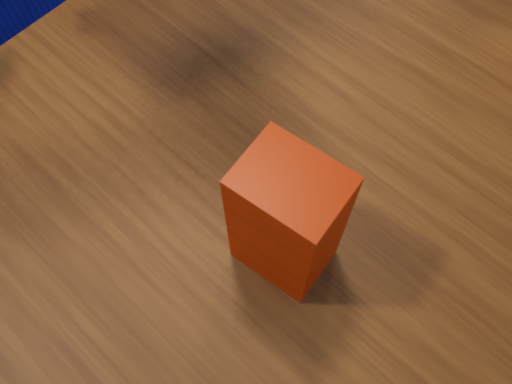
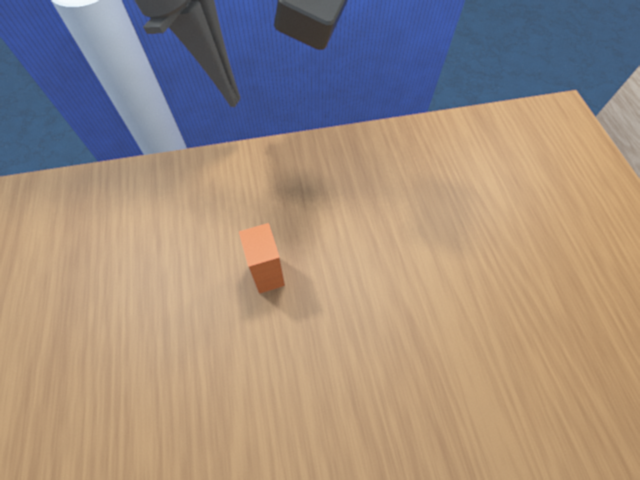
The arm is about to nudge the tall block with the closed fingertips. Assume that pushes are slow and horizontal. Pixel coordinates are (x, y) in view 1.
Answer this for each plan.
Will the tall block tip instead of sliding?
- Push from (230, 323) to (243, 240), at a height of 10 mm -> No
